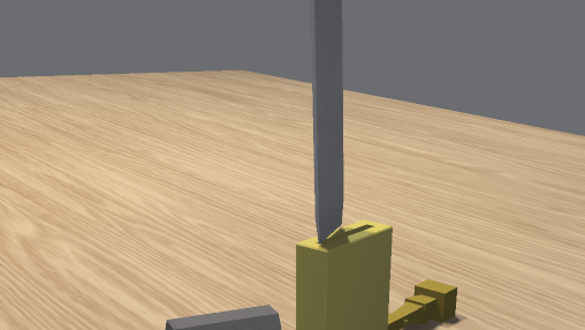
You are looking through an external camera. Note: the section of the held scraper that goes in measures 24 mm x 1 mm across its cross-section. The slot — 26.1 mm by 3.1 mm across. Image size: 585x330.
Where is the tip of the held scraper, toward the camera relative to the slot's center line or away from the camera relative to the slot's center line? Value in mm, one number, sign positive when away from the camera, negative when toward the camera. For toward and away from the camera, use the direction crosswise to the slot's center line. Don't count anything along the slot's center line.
-2.8
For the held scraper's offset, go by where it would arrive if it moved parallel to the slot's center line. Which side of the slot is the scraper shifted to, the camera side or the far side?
The camera side, 2.8 mm.
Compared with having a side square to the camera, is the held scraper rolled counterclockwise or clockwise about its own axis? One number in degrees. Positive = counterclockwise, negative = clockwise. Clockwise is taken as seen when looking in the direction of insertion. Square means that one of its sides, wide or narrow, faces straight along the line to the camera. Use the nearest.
-18
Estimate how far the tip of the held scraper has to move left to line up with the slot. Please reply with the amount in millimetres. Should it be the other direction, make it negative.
-4.7
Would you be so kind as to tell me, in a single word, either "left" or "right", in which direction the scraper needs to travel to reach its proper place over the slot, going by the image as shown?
right
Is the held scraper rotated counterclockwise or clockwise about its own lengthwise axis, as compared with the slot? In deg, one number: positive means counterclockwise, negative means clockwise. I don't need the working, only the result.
19
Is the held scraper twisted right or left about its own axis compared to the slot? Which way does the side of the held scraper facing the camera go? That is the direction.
right
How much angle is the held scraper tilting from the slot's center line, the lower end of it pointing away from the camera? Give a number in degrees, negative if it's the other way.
0
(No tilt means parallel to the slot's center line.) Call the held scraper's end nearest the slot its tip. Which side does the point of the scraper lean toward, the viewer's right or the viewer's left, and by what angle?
The viewer's right, 2°
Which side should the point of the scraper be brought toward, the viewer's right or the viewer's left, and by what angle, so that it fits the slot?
The viewer's left, 2°
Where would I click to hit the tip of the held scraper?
(330,233)
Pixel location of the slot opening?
(346,234)
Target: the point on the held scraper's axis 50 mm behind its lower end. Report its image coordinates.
(327,56)
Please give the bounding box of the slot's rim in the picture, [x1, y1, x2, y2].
[315, 224, 375, 244]
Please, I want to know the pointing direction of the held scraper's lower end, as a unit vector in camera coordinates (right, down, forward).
[-0.01, 0.92, 0.38]
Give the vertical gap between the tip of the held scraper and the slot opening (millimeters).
0.8 mm
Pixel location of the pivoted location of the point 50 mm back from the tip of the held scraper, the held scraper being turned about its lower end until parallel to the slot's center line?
(334,56)
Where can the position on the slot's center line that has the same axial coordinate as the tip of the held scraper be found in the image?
(346,231)
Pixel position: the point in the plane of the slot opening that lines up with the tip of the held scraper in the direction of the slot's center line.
(330,236)
